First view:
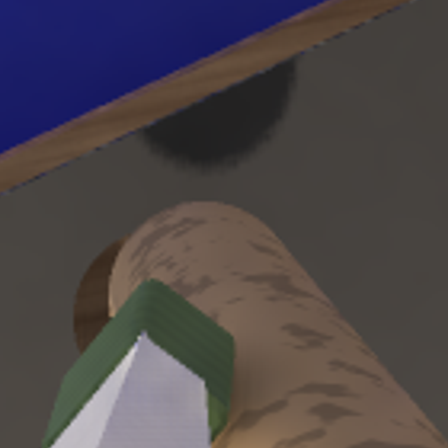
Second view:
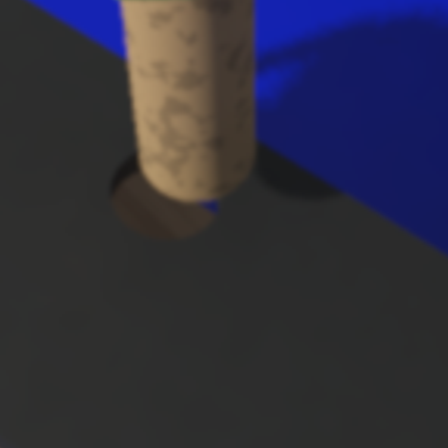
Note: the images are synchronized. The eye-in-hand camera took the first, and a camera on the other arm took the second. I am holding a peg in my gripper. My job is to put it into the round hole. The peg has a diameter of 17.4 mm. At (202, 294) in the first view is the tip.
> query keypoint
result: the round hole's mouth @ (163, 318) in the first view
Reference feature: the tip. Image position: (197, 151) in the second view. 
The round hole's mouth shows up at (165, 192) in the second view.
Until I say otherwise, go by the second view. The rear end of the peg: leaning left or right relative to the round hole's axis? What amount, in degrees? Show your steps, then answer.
Tip at (197, 151)
30 mm back along its center line: (190, 35)
If it were straight, that would be at (213, 25)
The difference has a component of 21.4 px left
At about 7.38 px/mm, that's 21.4 / 7.38 = 2.9 mm
Its rear end leans asin(2.9 / 30) = 6° that way, so its tip points right
Answer: Left, 6 degrees
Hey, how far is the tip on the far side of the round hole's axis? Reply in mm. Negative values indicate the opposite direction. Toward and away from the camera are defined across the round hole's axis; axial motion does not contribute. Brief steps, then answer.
Tip at (197, 151), round hole at (165, 192)
Gap along the axis ≈ 12.3 mm
Pushed straight in, it lands at (191, 195)
Its miss has a component of 0.8 px to the near side
Scale that way ≈ 5.27 px/mm
Offset = 0.8 / 5.27 = 0.2 mm
Answer: -0.2
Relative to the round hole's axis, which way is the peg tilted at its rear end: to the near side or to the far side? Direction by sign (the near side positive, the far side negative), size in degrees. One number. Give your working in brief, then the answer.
If it were straight, the peg would be seen about 35° from end-on
It's seen about 32° from end-on
Its rear end leans 35 - 32 = 3° to the near side, so its tip points to the far side
Answer: 3
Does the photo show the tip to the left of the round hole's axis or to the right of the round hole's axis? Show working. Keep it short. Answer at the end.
Tip at (197, 151), round hole at (165, 192)
Gap along the axis ≈ 12.3 mm
Pushed straight in, it lands at (191, 195)
Its miss has a component of 26.2 px right
Scale that way ≈ 6.3 px/mm
Offset = 26.2 / 6.3 = 4.2 mm
Answer: Right
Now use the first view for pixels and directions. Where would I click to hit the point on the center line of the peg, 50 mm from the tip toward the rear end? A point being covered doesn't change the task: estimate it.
(280, 434)
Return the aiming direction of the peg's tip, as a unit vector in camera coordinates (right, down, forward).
[-0.15, -0.26, 0.95]
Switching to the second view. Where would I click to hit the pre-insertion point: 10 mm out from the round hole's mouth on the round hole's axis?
(169, 156)
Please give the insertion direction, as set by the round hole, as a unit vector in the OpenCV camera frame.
[-0.04, 0.52, 0.85]
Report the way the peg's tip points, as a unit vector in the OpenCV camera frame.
[0.07, 0.48, 0.88]
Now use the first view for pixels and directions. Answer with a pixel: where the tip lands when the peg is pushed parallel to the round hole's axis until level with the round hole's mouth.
(188, 284)
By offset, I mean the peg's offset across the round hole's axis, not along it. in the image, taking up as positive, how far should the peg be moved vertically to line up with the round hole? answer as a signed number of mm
-3.3 mm
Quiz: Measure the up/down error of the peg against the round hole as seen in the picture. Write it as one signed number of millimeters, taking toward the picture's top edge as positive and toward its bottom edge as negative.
+3.3 mm
